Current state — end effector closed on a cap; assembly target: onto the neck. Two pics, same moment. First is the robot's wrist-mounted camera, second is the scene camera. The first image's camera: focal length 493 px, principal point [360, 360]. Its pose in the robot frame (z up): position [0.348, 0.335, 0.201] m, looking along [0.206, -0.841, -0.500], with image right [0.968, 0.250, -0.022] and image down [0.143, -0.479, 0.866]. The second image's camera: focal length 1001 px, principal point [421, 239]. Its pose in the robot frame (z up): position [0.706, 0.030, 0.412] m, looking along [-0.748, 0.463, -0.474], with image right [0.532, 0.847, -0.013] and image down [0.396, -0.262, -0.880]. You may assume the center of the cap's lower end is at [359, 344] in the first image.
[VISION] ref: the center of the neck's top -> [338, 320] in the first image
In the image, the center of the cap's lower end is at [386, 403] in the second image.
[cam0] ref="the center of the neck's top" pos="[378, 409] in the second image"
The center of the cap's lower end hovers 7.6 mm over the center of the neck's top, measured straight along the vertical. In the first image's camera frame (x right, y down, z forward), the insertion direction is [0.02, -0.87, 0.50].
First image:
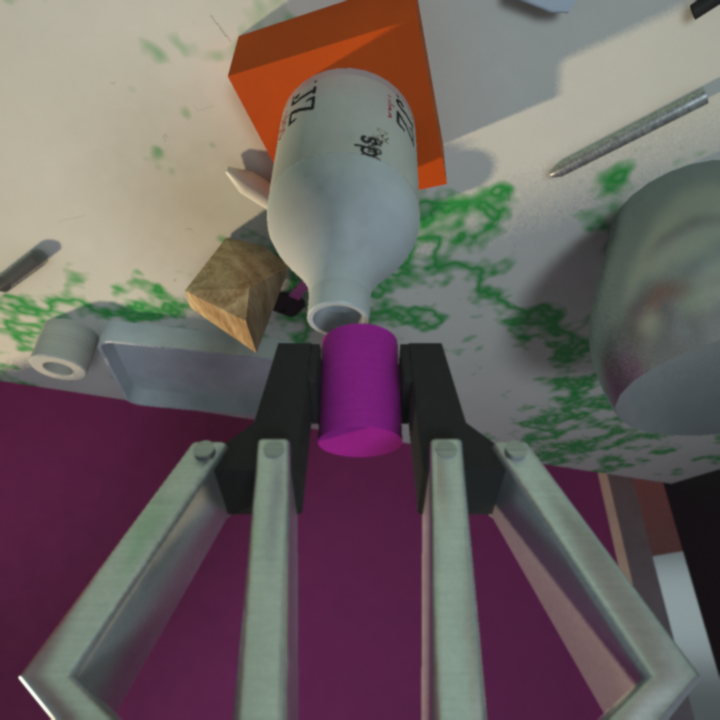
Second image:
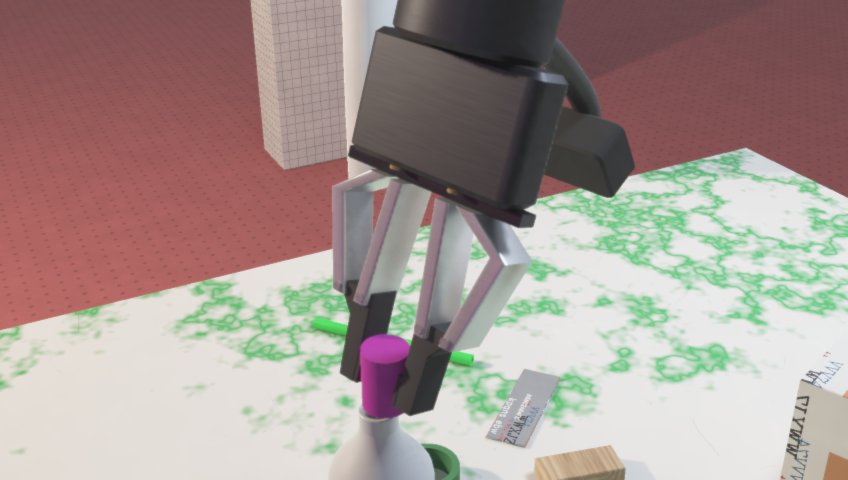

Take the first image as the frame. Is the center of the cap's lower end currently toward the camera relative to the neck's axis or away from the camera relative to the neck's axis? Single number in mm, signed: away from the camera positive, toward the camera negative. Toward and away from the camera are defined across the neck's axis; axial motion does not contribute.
+0.8
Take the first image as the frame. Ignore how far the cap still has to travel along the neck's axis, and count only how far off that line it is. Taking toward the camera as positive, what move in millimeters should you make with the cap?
0.8 mm
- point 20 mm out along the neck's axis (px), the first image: [335, 378]
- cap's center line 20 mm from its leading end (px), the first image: [360, 404]
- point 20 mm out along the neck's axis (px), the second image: [376, 374]
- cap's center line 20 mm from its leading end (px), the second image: [385, 368]
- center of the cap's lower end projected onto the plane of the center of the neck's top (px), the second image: [386, 416]
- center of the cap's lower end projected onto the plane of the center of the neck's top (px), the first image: [360, 323]
